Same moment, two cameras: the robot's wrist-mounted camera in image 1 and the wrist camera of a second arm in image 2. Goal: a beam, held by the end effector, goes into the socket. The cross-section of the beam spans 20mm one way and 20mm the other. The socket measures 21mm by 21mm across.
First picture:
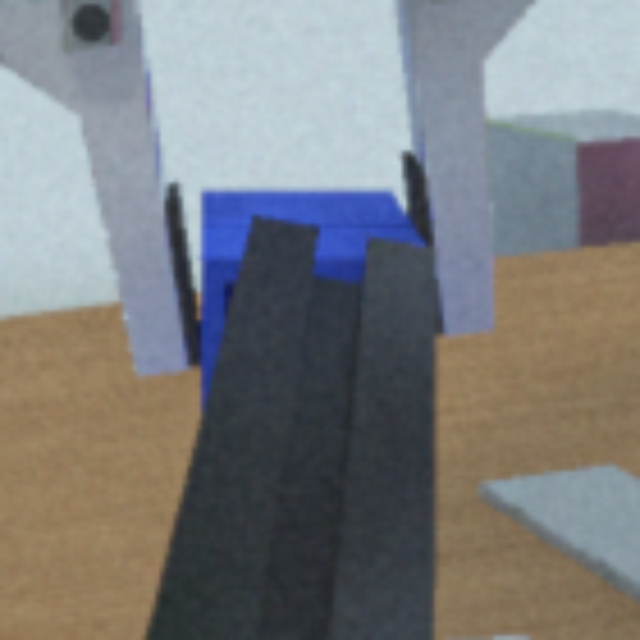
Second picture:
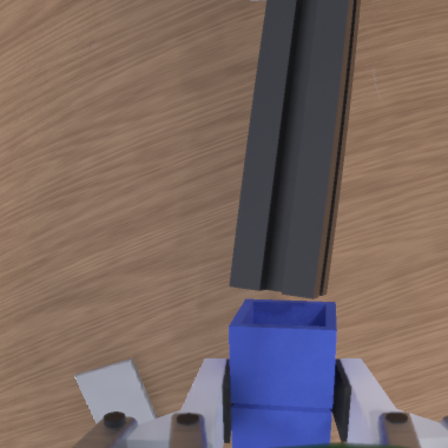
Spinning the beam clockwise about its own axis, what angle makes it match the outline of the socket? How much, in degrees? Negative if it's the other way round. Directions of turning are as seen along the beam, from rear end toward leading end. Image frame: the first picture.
-9
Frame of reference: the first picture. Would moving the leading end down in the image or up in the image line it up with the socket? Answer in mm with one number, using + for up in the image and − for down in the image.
-8
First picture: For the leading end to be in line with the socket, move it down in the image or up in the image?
down
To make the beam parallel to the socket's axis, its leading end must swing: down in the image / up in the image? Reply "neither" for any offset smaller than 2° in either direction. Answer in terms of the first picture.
down
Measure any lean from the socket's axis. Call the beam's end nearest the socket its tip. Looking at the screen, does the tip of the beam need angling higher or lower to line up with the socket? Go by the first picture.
Lower
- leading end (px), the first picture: (328, 315)
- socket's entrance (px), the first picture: (316, 370)
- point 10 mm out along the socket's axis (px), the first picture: (320, 392)
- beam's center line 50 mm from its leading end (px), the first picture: (300, 531)
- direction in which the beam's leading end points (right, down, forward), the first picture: [0.14, -0.50, 0.85]
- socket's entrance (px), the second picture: (286, 312)
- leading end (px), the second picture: (280, 290)
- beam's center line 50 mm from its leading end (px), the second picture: (305, 94)
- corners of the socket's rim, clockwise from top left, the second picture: (253, 301), (326, 304), (325, 326), (241, 323)
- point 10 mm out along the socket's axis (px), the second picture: (287, 276)
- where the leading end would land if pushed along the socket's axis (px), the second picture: (280, 322)
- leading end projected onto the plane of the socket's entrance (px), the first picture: (324, 299)
